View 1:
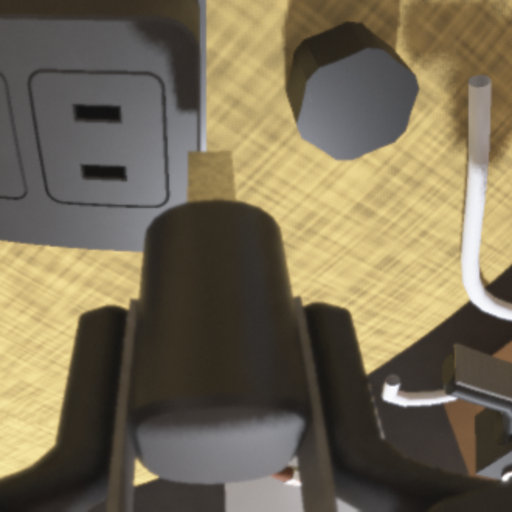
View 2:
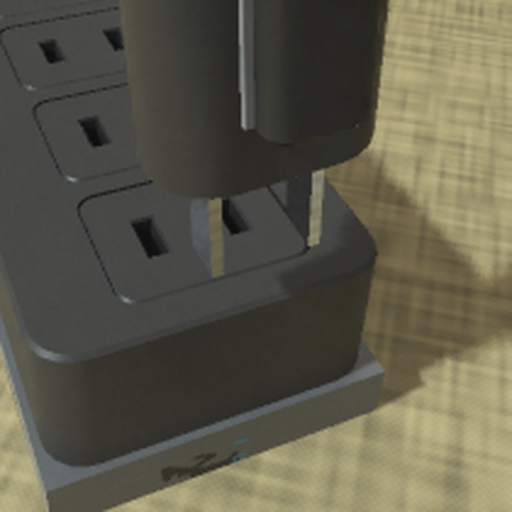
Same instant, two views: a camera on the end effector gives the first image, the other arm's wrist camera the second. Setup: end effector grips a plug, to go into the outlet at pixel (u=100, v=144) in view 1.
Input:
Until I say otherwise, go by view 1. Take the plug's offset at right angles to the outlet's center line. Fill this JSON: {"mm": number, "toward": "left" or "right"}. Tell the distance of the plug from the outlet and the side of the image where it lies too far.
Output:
{"mm": 18, "toward": "right"}

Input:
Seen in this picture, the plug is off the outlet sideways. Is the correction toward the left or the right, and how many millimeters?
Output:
Toward the left, 18 mm

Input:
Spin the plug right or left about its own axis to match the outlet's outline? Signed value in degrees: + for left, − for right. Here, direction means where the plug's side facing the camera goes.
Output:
0

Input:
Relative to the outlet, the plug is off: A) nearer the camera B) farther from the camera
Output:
A

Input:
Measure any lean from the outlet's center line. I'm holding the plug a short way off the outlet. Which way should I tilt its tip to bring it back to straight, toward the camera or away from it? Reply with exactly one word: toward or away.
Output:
away

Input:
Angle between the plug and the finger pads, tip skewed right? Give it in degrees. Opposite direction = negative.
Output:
0
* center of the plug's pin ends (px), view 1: [209, 185]
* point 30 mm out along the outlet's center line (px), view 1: [65, 268]
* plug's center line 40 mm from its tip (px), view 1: [218, 431]
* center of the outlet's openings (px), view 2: [191, 225]
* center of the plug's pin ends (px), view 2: [255, 245]
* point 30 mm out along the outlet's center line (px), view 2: [192, 47]
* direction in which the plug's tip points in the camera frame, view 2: [0.02, 0.76, 0.64]
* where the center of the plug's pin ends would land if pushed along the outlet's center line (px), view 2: [250, 313]
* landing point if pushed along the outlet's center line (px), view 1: [207, 141]
